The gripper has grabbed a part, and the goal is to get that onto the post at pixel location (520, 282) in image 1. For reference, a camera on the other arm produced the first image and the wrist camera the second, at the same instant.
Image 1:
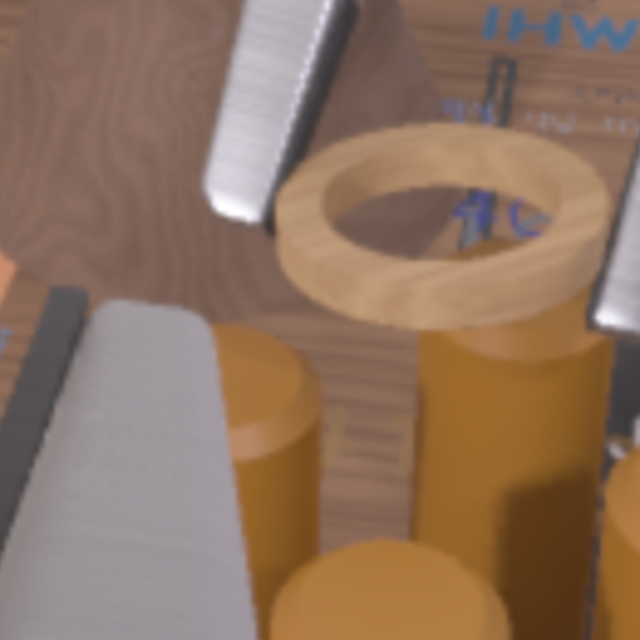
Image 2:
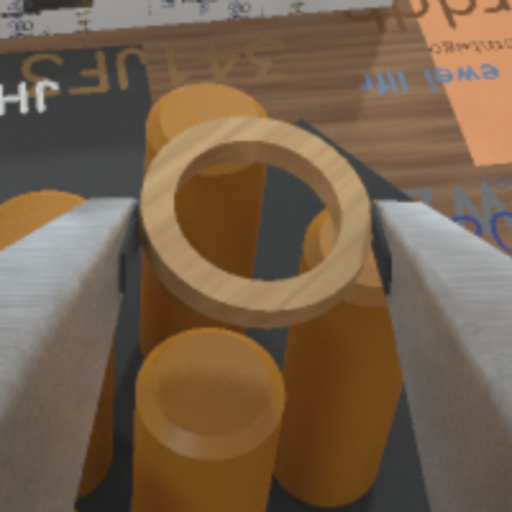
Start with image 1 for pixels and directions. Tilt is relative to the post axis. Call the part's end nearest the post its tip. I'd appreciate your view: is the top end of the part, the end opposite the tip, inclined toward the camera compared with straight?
No

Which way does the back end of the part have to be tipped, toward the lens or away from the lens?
Toward the lens

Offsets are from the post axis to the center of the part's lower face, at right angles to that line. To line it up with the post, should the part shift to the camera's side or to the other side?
the other side

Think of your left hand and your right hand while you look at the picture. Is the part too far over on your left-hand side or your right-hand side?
It's too far over on the left-hand side.

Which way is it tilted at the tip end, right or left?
right
